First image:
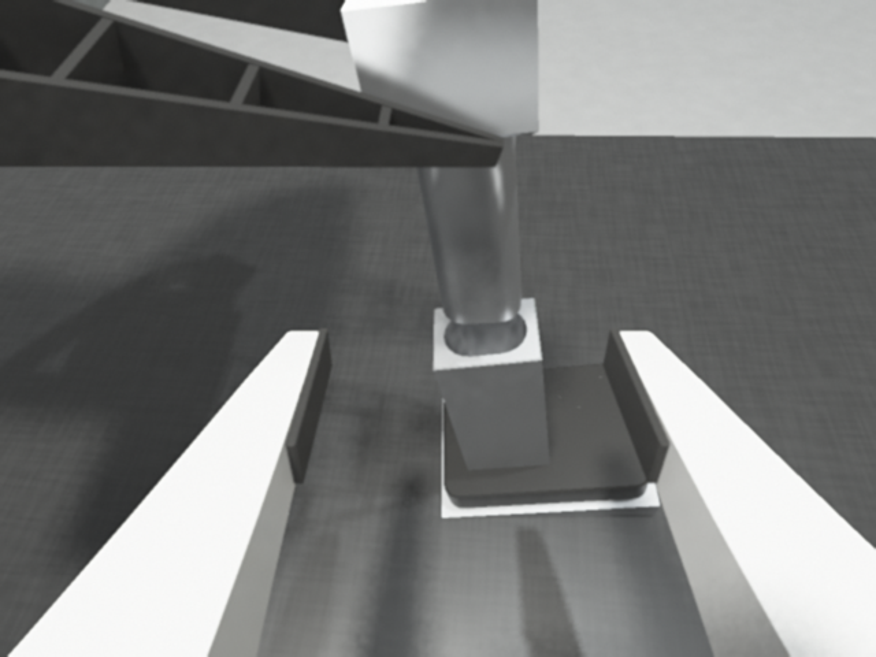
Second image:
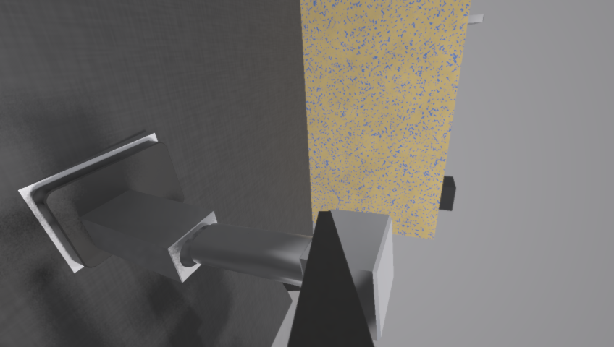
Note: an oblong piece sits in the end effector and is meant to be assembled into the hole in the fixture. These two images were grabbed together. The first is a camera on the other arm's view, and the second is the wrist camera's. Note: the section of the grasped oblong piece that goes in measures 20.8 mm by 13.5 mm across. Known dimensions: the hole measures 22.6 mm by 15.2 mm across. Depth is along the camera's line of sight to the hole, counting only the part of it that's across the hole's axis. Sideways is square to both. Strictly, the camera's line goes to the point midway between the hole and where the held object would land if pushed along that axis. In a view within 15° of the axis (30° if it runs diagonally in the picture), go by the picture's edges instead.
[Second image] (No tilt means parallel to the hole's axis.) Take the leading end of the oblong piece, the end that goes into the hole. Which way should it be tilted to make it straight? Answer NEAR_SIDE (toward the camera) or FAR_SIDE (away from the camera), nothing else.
NEAR_SIDE
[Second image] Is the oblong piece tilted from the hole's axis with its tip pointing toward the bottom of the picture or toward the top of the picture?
down
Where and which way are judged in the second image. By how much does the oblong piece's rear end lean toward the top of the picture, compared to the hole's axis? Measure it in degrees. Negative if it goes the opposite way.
5
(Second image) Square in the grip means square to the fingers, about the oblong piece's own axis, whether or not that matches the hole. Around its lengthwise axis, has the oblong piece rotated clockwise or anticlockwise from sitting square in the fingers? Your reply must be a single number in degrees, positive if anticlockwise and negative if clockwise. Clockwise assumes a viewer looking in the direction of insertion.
0
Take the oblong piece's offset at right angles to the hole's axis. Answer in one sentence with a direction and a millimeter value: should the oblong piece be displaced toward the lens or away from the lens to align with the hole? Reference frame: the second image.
It should be displaced 3.2 mm away from the lens.
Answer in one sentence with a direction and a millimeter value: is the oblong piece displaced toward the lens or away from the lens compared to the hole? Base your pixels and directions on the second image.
It is displaced 3.2 mm toward the lens.
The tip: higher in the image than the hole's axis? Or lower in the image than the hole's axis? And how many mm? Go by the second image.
higher, 2.5 mm
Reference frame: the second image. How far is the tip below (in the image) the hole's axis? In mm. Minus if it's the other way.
-2.5
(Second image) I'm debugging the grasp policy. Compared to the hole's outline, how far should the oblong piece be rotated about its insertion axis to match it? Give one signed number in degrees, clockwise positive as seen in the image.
-3°
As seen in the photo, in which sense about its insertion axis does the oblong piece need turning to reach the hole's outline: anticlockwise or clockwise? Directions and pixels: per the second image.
anticlockwise
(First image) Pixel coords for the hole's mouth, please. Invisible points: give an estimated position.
[485, 332]
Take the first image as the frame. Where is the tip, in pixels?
[481, 304]
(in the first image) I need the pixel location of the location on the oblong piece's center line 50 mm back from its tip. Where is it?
[461, 127]
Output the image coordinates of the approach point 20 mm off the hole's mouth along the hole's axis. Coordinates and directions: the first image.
[475, 282]
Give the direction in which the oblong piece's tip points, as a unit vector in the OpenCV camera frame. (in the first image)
[0.13, 0.68, 0.72]
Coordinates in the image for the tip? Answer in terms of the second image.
[208, 242]
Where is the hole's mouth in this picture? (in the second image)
[199, 245]
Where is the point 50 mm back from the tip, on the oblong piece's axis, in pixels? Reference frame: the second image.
[308, 260]
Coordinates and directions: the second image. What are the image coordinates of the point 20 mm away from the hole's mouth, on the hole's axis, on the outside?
[233, 256]
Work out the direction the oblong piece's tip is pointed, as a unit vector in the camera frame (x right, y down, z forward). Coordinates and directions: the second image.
[-0.91, -0.04, 0.41]
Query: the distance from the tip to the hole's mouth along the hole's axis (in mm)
6.8 mm
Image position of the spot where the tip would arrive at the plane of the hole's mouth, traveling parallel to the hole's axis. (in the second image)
[197, 238]
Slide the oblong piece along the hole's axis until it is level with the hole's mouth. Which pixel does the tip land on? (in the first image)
[484, 320]
